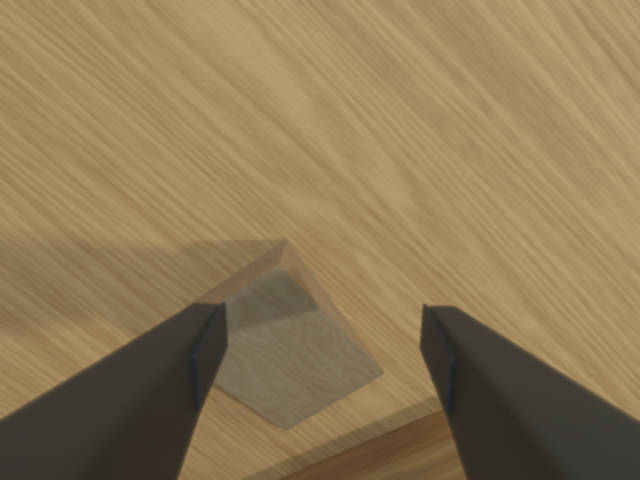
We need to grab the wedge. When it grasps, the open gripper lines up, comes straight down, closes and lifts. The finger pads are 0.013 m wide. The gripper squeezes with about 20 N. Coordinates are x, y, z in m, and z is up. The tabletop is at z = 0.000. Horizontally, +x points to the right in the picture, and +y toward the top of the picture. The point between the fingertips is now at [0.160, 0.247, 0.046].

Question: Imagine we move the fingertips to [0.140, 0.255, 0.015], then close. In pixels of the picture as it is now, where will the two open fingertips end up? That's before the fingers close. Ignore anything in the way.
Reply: [183, 257] and [338, 259]

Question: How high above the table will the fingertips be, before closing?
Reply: 0.015 m

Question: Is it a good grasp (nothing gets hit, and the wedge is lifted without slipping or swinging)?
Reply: No

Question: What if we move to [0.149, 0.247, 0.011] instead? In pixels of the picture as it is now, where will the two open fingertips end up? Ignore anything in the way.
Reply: [215, 275] and [363, 276]

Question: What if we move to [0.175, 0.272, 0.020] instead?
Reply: [291, 207] and [458, 208]

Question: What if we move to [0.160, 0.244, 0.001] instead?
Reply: [255, 274] and [393, 275]
